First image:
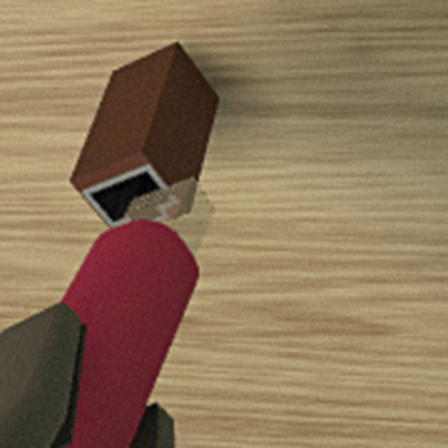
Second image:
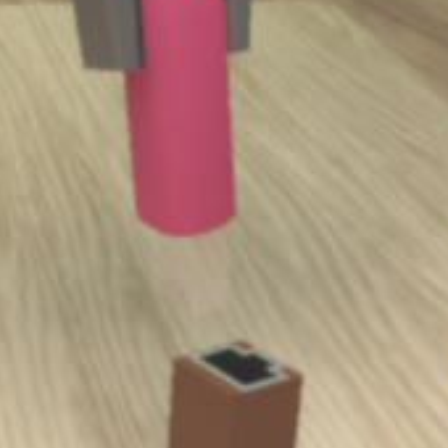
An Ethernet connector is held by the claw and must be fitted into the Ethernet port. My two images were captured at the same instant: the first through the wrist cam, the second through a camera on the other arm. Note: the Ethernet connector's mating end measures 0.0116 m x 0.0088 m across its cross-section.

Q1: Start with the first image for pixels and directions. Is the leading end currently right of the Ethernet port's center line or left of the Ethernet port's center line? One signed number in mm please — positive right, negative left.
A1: 7.2

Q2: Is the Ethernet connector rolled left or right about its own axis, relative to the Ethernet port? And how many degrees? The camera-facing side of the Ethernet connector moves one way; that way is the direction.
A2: 0°

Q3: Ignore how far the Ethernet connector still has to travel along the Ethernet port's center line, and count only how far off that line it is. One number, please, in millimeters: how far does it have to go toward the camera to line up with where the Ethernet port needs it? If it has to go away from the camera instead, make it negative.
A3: -9.1 mm

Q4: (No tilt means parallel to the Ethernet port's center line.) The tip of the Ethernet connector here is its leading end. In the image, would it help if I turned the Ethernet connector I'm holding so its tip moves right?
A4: No

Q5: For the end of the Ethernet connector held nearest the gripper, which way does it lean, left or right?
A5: left

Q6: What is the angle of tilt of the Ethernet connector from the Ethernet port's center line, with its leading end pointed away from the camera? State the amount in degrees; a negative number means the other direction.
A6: 6

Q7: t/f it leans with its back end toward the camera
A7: true
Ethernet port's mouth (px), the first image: [129, 197]
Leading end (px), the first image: [174, 203]
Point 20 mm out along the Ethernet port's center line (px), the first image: [101, 283]
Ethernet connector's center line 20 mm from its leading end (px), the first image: [136, 281]
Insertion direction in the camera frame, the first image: [0.17, -0.63, 0.76]
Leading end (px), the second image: [191, 297]
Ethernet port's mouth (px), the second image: [237, 366]
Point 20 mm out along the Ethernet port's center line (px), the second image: [247, 251]
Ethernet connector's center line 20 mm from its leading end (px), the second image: [183, 187]
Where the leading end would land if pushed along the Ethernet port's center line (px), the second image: [188, 341]
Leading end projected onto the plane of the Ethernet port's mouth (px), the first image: [183, 170]

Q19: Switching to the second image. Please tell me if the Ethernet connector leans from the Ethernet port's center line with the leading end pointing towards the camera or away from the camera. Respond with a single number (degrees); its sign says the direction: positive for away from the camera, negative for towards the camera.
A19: 6

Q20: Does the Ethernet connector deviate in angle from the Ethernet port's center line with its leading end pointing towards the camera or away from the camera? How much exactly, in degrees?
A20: 6° away

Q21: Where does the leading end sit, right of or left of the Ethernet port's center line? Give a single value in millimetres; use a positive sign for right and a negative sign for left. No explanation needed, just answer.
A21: -8.2

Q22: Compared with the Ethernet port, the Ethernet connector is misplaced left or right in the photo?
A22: Left
